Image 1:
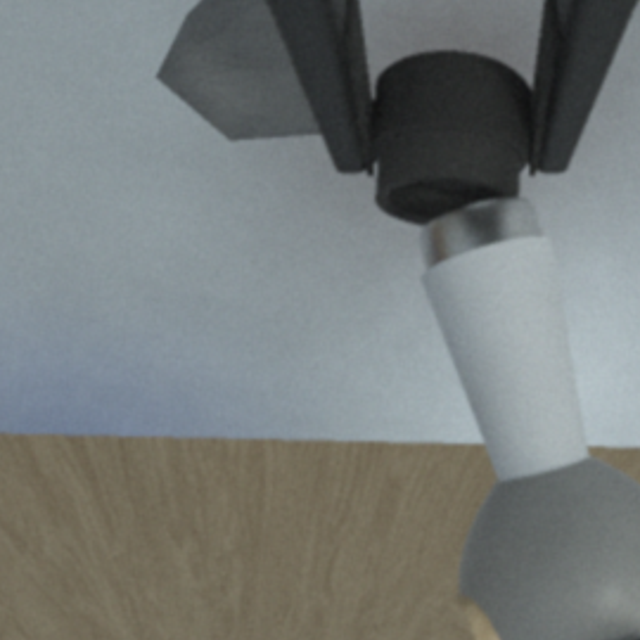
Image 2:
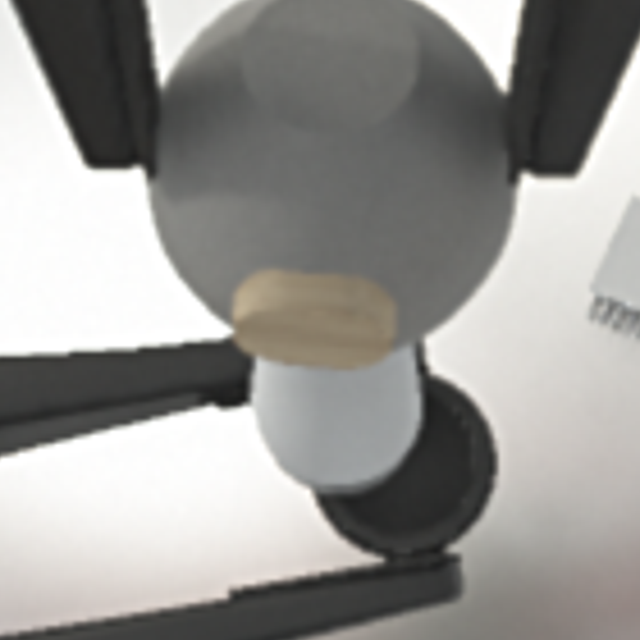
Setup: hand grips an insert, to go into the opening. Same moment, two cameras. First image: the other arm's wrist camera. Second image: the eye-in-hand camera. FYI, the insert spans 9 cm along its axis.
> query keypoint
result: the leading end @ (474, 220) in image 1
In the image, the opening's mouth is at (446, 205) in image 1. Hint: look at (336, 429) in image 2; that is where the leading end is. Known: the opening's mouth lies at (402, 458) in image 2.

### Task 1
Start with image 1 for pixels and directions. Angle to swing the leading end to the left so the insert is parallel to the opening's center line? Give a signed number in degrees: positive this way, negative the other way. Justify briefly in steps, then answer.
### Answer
Leading end at (474, 220)
50 mm back along its center line: (546, 478)
If it were straight, that would be at (460, 488)
The difference has a component of 86.7 px to the right
At about 5.45 px/mm, that's 86.7 / 5.45 = 15.9 mm
Its tail end leans asin(15.9 / 50) = 19° that way, so its leading end points to the left
So: -19
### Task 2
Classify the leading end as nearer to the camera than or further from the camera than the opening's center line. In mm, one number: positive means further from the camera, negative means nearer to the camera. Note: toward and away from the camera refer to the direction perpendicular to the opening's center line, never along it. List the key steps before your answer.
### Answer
Leading end at (474, 220), opening at (446, 205)
Gap along the axis ≈ 6.0 mm
Pushed straight in, it lands at (476, 189)
Its miss has a component of 18.2 px nearer to the camera
Scale that way ≈ 1.9 px/mm
Offset = 18.2 / 1.9 = 9.6 mm
So: -9.6
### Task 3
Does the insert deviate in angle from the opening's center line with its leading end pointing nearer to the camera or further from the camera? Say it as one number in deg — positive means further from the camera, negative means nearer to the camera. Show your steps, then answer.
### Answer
If it were straight, the insert would be seen about 71° from end-on
It's seen about 76° from end-on
Its tail end leans 76 - 71 = 5° further from the camera, so its leading end points nearer to the camera
So: -5
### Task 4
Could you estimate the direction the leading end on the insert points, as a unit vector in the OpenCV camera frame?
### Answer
[-0.26, -0.96, 0.01]
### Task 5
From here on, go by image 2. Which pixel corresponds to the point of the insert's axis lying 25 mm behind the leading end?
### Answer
(335, 354)
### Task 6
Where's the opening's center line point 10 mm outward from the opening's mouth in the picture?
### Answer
(403, 453)
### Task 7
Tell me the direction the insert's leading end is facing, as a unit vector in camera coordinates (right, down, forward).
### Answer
[-0.01, 0.30, 0.96]
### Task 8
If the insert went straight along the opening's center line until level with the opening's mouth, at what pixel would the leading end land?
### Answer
(337, 433)
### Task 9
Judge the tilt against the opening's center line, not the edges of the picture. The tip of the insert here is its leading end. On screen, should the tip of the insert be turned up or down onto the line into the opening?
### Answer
up
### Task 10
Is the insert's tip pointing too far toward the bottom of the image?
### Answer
Yes
